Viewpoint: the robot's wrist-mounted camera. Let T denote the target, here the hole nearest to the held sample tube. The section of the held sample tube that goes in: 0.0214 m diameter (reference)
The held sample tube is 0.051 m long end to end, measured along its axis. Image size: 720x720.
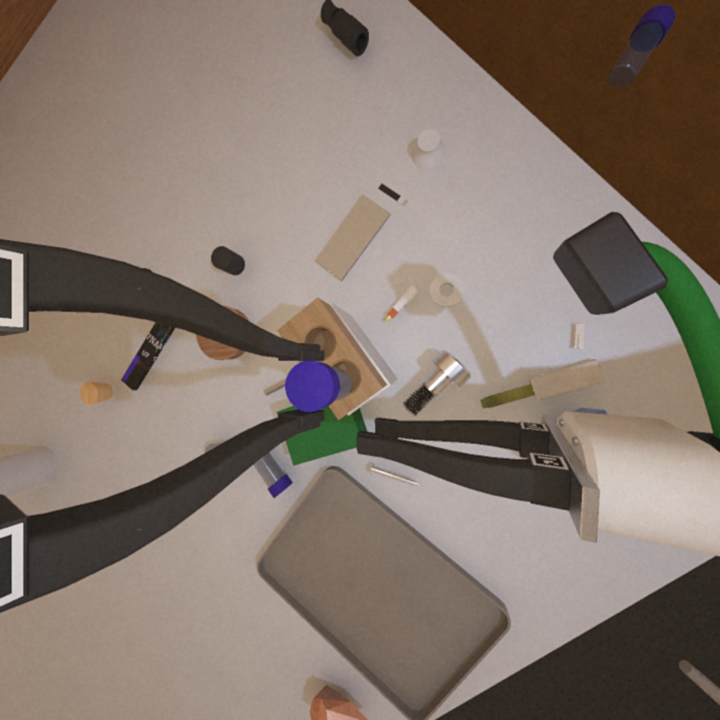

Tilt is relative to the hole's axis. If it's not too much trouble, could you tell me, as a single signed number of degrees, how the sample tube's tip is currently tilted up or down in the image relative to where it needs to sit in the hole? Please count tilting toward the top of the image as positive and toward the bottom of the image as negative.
-3°

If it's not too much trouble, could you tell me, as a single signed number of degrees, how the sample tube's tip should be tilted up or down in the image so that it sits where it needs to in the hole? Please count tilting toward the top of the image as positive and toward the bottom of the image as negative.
+3°

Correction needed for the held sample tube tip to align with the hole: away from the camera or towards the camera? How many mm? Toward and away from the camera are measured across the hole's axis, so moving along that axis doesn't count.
0.2 mm away

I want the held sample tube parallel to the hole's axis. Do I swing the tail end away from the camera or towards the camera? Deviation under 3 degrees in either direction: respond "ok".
ok

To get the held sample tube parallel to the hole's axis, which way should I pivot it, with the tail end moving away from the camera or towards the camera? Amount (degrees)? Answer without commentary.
1 degree away
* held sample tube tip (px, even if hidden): [336, 384]
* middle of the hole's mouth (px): [343, 377]
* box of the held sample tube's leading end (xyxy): [322, 369, 350, 398]
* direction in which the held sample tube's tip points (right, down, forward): [0.20, 0.06, 0.98]
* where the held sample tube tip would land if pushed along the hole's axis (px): [344, 381]
